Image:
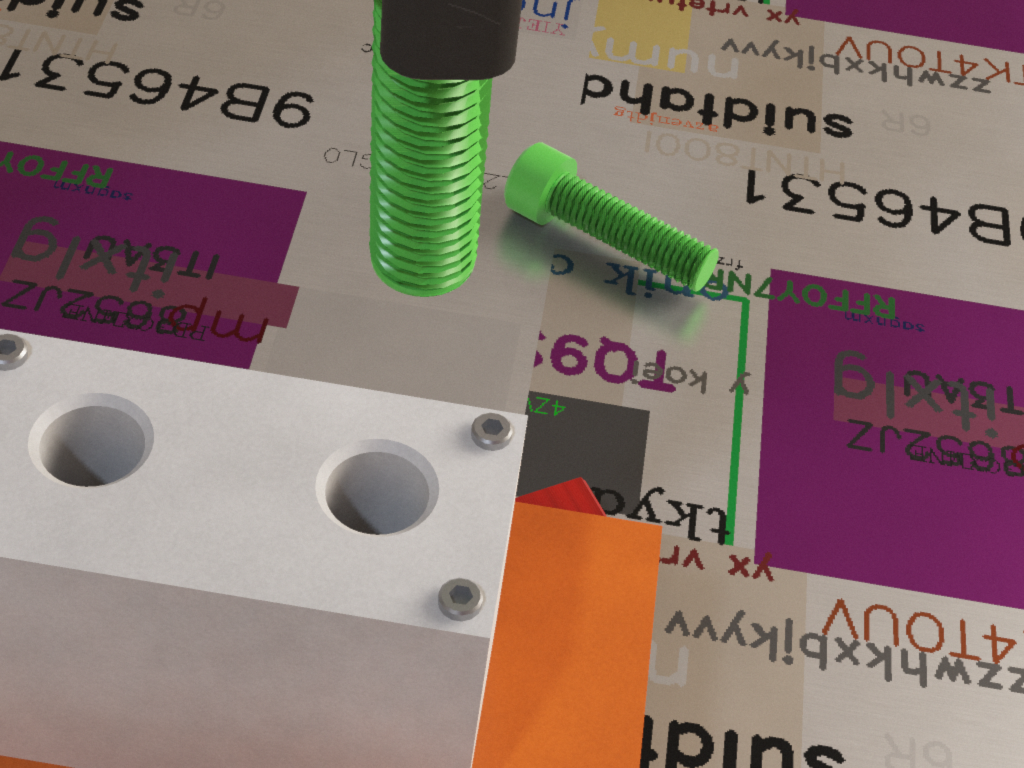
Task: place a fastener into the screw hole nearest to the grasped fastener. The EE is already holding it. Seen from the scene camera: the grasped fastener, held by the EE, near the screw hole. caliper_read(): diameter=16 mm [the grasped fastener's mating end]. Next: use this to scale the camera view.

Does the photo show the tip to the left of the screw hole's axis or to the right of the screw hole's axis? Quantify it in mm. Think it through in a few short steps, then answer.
Tip at (422, 258), screw hole at (377, 486)
Gap along the axis ≈ 42.2 mm
Pushed straight in, it lands at (409, 439)
Its miss has a component of 28.5 px right
Scale that way ≈ 6.12 px/mm
Offset = 28.5 / 6.12 = 4.7 mm
=> 4.7 mm right
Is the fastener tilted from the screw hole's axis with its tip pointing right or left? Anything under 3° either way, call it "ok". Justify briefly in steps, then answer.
Tip at (422, 258)
30 mm back along its center line: (430, 111)
If it were straight, that would be at (434, 100)
The difference has a component of 3.5 px left
At about 7.49 px/mm, that's 3.5 / 7.49 = 0.5 mm
Its top leans asin(0.5 / 30) = 1° that way, so its tip points right
=> ok
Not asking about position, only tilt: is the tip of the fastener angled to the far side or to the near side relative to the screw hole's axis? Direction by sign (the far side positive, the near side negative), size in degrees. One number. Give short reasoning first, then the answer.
Tip at (422, 258)
30 mm back along its center line: (430, 111)
If it were straight, that would be at (434, 100)
The difference has a component of 10.9 px to the near side
At about 4.85 px/mm, that's 10.9 / 4.85 = 2.2 mm
Its top leans asin(2.2 / 30) = 4° that way, so its tip points to the far side
=> +4
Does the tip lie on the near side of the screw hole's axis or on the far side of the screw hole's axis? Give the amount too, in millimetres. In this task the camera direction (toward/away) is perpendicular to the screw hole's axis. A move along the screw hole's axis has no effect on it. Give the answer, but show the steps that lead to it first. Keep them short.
Tip at (422, 258), screw hole at (377, 486)
Gap along the axis ≈ 42.2 mm
Pushed straight in, it lands at (409, 439)
Its miss has a component of 49.4 px to the far side
Scale that way ≈ 4.8 px/mm
Offset = 49.4 / 4.8 = 10.3 mm
=> 10.3 mm to the far side
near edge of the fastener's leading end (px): (420, 296)
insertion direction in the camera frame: [-0.09, 0.65, 0.75]
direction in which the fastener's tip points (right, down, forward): [-0.08, 0.60, 0.80]
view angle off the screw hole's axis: 38°
